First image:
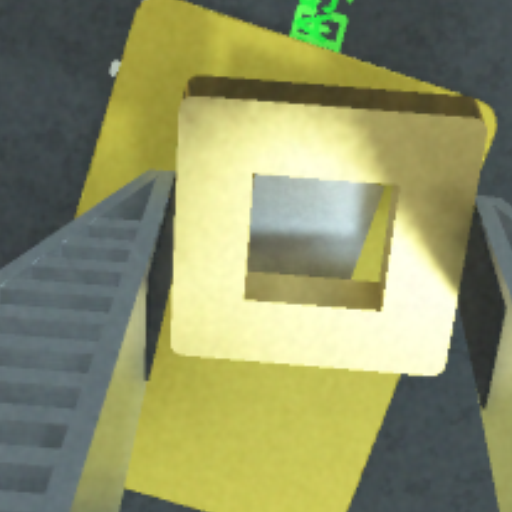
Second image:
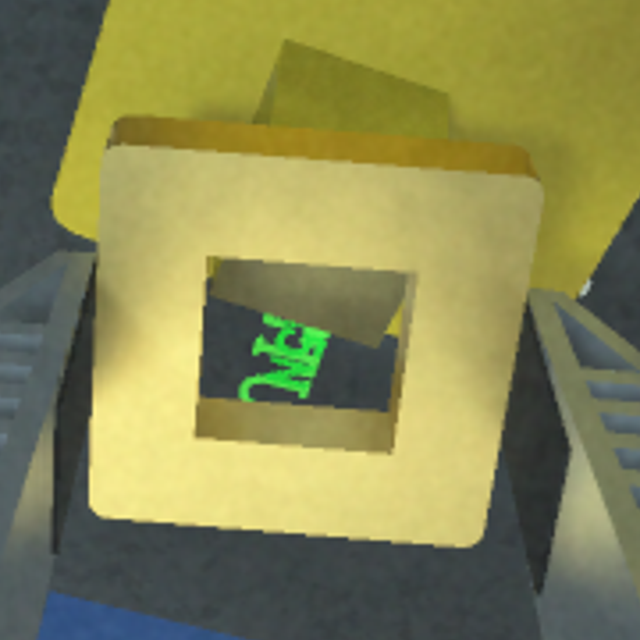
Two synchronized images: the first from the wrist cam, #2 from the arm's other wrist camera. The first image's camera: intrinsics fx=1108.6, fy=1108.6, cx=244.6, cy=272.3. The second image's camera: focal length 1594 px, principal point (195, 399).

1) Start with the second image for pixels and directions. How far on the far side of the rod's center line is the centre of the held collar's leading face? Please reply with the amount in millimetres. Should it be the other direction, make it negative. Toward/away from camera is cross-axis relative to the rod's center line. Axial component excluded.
3.6

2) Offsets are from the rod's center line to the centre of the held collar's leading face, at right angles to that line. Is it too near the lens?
No

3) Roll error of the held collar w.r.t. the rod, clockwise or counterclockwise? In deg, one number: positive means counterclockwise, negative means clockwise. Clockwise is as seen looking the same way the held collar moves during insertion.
14

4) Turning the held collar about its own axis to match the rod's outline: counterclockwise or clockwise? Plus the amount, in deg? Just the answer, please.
clockwise, 14°

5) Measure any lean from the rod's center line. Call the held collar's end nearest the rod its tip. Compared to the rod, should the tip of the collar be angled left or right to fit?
Right.

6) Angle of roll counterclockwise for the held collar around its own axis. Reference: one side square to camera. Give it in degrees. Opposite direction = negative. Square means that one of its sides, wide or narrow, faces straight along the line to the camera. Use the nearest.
-6

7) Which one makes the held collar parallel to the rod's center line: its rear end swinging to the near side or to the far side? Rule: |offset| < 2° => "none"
far side
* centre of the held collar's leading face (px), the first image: (319, 217)
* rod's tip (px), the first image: (304, 226)
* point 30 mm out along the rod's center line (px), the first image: (318, 275)
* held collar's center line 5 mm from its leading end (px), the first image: (319, 231)
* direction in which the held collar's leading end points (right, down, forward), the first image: [0.05, -0.48, 0.87]
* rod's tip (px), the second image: (324, 254)
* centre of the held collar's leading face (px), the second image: (302, 319)
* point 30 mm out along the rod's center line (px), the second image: (305, 429)
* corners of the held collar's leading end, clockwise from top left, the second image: (110, 112), (535, 145), (472, 503), (97, 472)
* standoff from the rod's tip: 7.8 mm
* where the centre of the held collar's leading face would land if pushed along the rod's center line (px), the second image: (307, 277)
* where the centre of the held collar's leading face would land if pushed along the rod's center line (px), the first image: (315, 206)
